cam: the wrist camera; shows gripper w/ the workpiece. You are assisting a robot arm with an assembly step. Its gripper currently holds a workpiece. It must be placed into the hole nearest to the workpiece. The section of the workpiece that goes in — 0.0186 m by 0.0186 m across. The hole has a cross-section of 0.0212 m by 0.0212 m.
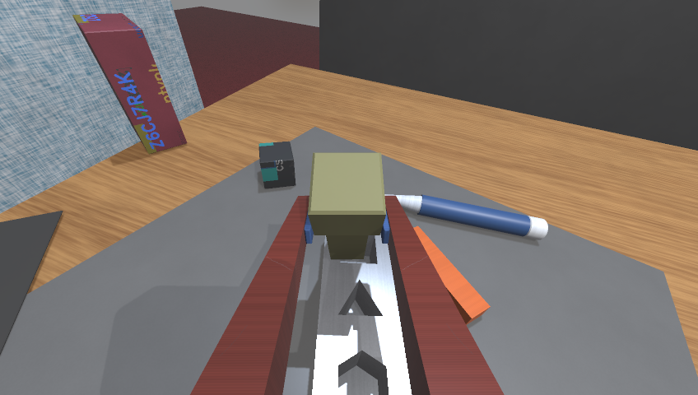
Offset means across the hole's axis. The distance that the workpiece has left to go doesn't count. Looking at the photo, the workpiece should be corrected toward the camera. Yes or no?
No

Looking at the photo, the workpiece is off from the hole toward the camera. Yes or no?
Yes

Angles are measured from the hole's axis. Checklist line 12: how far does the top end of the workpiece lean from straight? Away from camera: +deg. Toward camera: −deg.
-18°

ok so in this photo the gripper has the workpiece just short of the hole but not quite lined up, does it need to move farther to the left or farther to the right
farther to the right

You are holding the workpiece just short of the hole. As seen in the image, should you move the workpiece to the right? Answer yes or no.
Yes

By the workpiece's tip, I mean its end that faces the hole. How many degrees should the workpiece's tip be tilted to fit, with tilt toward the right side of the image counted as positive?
-2°
